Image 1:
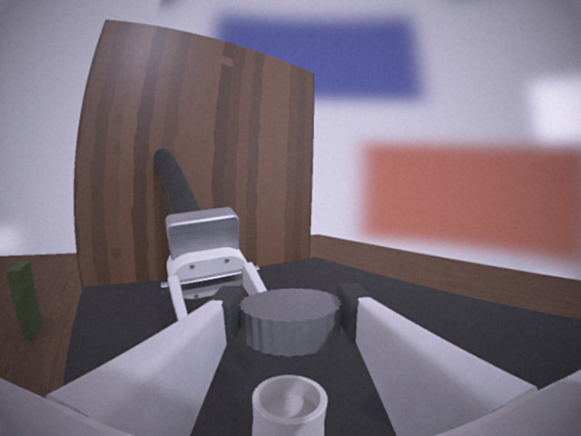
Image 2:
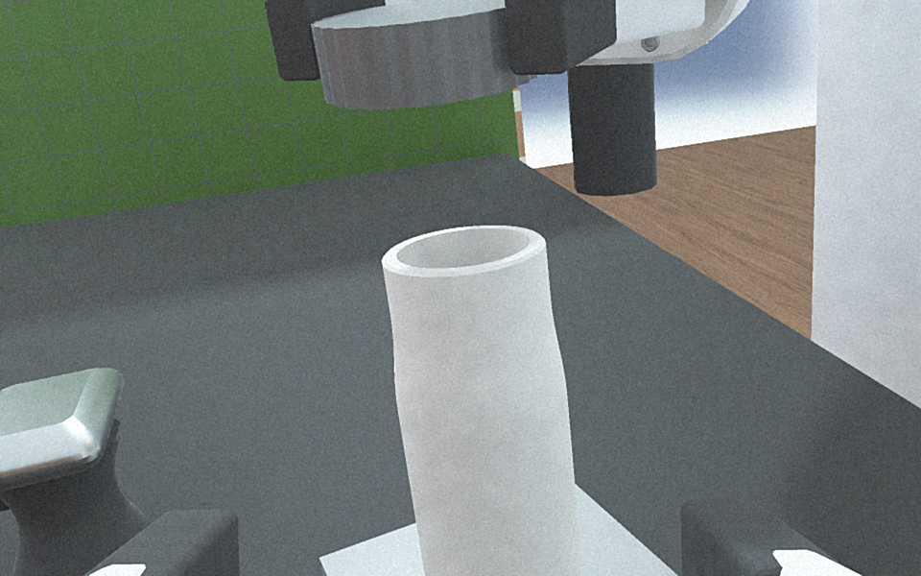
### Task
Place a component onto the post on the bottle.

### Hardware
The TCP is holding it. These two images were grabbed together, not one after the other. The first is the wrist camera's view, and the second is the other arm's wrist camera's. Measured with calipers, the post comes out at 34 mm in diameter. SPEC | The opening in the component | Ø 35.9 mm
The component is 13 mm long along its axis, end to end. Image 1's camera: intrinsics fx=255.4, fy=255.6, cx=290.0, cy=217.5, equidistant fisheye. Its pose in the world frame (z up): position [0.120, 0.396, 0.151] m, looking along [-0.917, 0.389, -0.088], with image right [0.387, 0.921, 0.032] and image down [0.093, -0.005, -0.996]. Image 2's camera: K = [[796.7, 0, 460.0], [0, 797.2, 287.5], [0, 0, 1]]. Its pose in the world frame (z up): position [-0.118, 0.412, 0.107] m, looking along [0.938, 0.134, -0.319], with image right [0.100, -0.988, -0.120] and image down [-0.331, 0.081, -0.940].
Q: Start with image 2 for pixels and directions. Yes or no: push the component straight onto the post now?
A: No. Swing the component's top 6 degrees away from the viewer, pivoting on its lower end. Move the component 2 mm to the right and 5 mm away from the viewer. Then slide it straight on.
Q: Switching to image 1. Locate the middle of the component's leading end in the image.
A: (291, 331)
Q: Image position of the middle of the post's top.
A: (289, 396)
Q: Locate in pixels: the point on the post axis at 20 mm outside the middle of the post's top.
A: (291, 364)
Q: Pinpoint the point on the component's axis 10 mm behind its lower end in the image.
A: (290, 309)
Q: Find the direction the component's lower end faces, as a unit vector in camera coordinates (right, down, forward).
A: [0.02, 1.00, 0.00]
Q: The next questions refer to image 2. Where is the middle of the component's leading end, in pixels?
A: (432, 83)
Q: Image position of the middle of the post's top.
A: (463, 247)
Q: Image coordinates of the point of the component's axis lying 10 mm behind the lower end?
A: (424, 28)
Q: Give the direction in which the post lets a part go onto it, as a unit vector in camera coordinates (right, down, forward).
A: [0.12, 0.94, 0.32]
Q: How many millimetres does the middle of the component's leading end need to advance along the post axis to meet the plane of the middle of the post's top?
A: 34 mm
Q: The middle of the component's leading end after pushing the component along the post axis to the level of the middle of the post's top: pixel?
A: (454, 254)
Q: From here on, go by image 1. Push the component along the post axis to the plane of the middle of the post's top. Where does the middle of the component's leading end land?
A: (288, 389)
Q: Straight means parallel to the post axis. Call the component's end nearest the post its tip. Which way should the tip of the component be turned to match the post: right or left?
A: Left
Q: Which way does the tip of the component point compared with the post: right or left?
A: Right
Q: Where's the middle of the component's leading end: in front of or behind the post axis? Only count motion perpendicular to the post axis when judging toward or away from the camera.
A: behind
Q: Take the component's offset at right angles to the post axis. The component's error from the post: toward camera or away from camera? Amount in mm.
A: Away from camera, 5 mm.
